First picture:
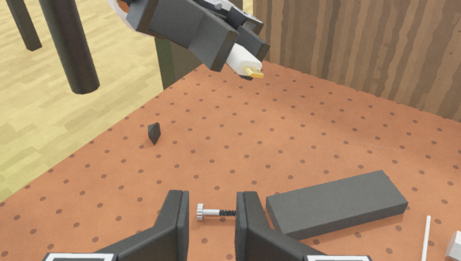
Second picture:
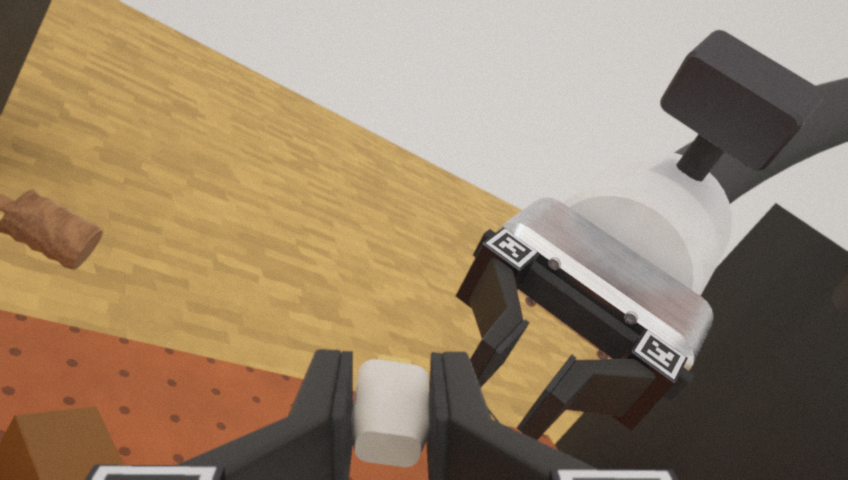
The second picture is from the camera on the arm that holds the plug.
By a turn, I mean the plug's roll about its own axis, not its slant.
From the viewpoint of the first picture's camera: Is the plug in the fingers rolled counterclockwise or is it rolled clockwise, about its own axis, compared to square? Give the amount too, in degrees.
Counterclockwise, 7°
